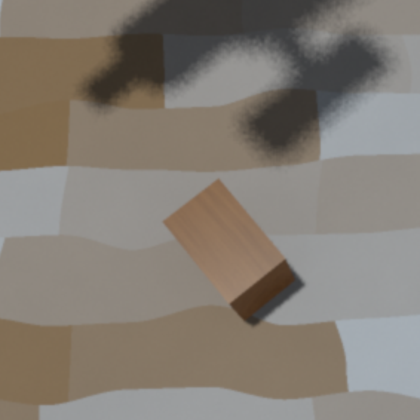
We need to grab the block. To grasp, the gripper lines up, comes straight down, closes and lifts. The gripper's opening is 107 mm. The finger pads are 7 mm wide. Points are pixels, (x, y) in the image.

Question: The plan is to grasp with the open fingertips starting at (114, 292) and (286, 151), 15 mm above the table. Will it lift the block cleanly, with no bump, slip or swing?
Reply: Yes.
